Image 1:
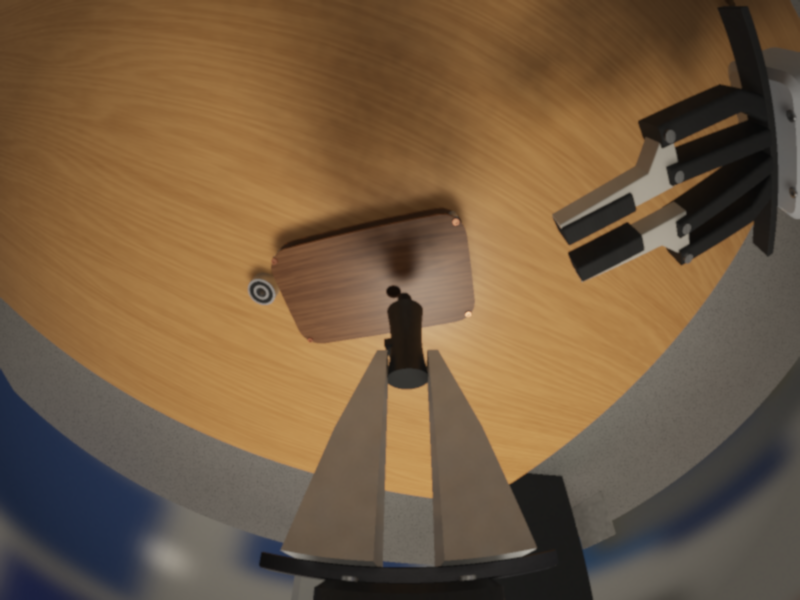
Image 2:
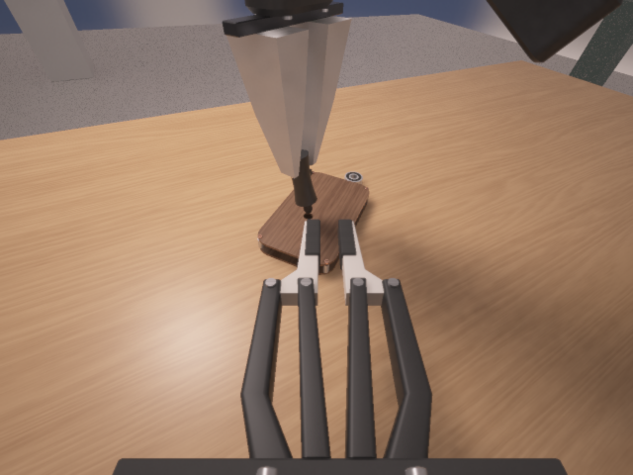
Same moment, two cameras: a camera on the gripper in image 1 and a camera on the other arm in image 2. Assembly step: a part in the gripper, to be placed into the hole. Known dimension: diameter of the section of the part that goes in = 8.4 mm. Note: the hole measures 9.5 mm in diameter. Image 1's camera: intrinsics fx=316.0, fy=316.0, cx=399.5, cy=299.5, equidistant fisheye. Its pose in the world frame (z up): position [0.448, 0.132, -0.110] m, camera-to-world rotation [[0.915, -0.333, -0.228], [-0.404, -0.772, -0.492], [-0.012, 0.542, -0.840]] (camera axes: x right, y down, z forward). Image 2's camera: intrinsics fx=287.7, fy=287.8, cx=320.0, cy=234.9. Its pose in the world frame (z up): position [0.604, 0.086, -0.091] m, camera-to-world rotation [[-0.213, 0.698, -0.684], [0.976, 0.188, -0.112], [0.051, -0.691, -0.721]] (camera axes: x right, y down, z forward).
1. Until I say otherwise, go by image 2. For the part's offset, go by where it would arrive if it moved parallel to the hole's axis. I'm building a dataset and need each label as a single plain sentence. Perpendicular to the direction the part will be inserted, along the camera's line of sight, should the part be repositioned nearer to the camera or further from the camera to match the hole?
It should be repositioned further from the camera.
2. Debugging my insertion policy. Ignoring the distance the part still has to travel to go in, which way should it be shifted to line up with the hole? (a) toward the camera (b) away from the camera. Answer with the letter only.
b
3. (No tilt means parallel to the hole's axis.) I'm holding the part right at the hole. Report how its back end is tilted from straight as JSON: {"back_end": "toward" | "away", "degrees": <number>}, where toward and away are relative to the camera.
{"back_end": "away", "degrees": 6.4}
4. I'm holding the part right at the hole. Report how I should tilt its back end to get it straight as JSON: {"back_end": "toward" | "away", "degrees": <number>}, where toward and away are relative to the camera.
{"back_end": "toward", "degrees": 6.4}
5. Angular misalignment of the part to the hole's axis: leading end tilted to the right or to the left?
right
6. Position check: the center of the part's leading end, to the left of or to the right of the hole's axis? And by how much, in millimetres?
0.2 mm right
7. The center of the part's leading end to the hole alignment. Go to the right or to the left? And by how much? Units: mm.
0.2 mm left
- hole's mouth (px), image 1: (393, 291)
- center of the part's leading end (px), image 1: (404, 295)
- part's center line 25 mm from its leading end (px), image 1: (405, 329)
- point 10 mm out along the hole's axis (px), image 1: (393, 300)
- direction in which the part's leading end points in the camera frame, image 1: [-0.02, -0.72, 0.70]
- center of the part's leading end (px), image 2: (308, 211)
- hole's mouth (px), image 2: (308, 215)
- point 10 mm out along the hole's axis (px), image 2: (308, 208)
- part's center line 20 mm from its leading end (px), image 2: (304, 193)
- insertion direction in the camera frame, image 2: [-0.05, 0.69, 0.72]
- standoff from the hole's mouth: 13.2 mm
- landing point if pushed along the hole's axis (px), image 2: (308, 222)
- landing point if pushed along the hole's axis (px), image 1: (404, 284)
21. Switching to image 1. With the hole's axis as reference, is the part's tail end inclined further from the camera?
yes
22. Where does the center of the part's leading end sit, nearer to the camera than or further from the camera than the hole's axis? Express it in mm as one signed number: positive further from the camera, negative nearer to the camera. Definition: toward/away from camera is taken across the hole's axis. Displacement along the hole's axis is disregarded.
-5.6
